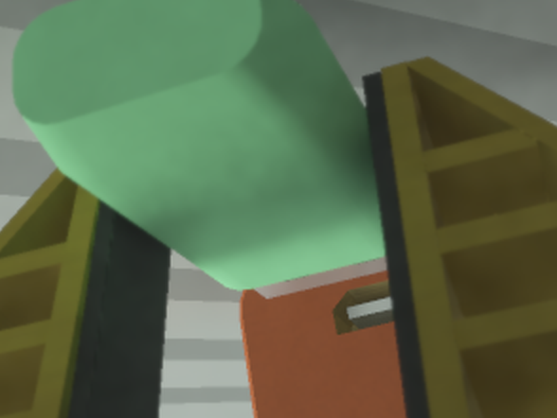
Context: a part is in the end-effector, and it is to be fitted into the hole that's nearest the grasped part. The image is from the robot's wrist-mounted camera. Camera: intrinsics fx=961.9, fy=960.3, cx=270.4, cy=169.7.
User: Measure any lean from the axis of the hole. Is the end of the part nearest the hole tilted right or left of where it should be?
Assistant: right
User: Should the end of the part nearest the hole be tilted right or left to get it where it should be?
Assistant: left
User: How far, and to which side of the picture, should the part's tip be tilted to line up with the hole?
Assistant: 2° to the left
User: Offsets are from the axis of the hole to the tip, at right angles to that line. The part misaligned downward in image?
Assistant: Yes
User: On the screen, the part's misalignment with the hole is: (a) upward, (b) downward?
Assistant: (b) downward
